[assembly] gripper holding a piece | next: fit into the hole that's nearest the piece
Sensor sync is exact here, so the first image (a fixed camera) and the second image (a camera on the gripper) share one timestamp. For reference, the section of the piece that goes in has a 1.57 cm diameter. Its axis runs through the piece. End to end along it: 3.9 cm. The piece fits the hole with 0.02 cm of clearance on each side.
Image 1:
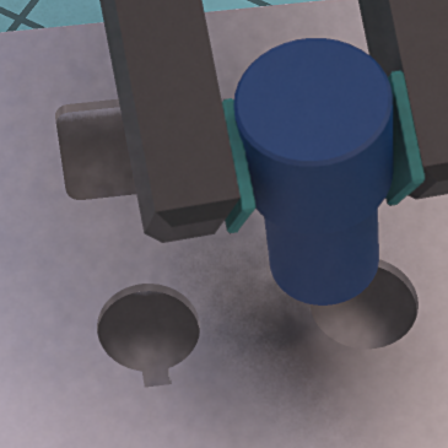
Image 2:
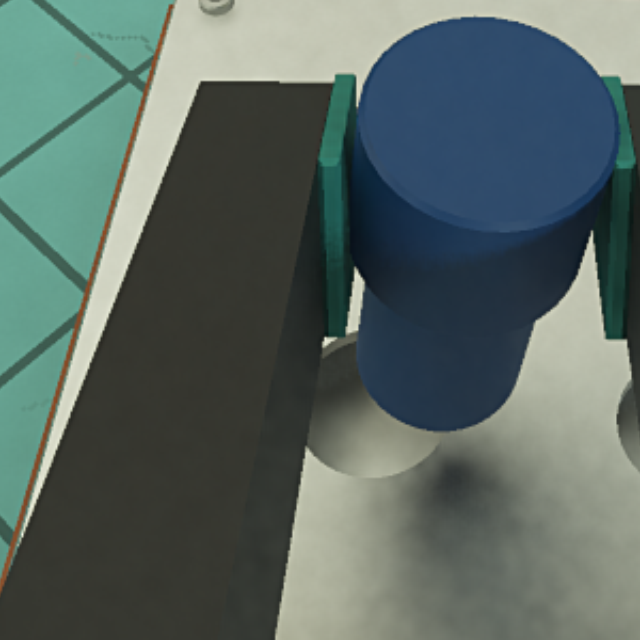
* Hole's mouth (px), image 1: [364, 302]
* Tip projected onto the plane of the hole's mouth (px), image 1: [318, 303]
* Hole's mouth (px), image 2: [373, 400]
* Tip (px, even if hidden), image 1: [324, 260]
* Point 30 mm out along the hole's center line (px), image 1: [384, 184]
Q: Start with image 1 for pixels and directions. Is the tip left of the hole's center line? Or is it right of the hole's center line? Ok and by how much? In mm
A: 6.6 mm left
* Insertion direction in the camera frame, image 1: [-0.03, 0.51, 0.86]
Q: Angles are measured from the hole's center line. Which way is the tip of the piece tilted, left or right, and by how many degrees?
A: Right, 6.3 degrees
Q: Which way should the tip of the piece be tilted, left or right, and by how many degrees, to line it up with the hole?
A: Left, 6.3 degrees
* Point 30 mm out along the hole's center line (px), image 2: [357, 240]
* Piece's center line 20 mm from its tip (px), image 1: [318, 182]
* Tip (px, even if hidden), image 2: [438, 356]
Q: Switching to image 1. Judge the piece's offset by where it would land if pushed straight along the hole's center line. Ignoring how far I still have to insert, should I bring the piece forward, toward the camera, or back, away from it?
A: I should bring it back.
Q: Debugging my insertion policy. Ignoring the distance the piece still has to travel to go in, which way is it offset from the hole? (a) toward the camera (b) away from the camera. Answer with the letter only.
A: a
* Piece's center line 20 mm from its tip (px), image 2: [462, 245]
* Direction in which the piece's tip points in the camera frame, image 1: [0.09, 0.49, 0.87]
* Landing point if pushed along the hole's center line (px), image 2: [439, 411]
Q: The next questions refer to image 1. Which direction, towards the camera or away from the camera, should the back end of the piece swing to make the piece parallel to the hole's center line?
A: Away
